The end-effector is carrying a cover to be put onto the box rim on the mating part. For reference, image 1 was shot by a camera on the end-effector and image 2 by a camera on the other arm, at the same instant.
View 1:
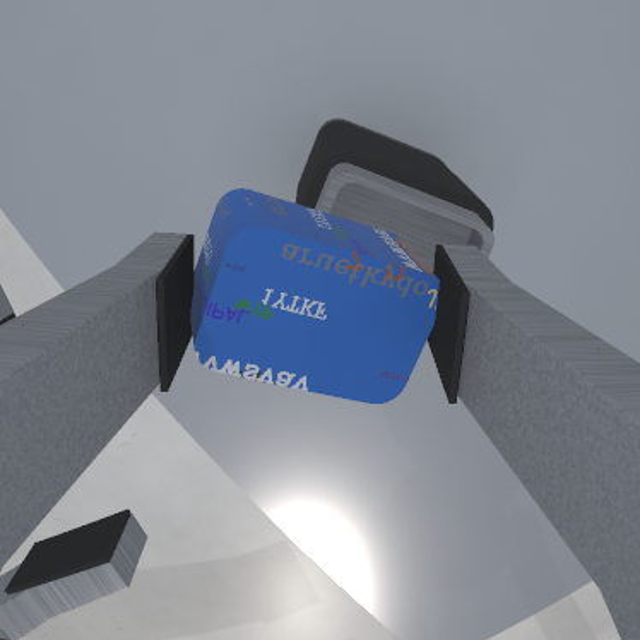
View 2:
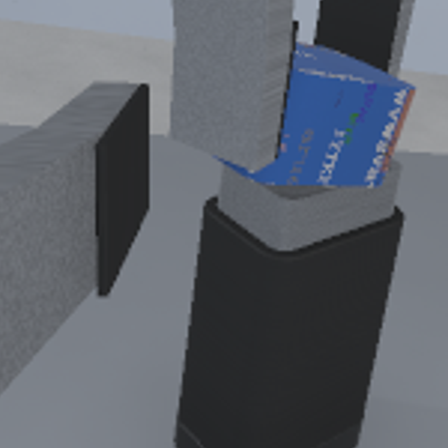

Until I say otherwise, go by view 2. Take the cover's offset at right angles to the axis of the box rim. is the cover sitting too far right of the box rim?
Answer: no
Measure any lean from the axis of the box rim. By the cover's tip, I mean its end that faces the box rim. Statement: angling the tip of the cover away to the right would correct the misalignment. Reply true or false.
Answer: true
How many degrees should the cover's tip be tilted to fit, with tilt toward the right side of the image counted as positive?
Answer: 9.6°
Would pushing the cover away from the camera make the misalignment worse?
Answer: No
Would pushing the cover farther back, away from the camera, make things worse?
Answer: No
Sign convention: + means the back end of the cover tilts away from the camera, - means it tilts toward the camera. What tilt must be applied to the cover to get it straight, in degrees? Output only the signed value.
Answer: -10.2
